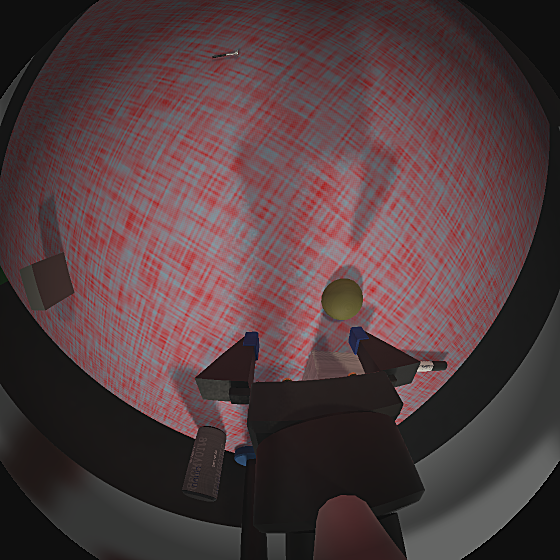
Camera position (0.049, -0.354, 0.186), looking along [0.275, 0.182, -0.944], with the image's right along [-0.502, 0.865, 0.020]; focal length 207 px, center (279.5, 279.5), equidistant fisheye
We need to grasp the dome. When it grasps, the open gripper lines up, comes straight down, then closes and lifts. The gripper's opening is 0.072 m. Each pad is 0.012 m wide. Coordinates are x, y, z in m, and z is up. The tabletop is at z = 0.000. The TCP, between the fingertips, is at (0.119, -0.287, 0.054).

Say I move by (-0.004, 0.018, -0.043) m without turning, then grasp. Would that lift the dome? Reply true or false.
false

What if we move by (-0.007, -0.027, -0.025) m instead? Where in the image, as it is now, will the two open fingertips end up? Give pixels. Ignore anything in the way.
(237, 303) and (321, 300)

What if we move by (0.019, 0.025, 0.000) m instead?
(274, 366) and (355, 360)

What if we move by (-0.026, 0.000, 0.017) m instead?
(275, 326) and (377, 320)

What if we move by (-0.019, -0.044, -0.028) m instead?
(225, 280) and (312, 278)

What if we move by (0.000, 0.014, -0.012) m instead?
(274, 338) and (356, 333)

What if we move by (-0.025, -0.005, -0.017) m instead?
(269, 302) and (355, 298)
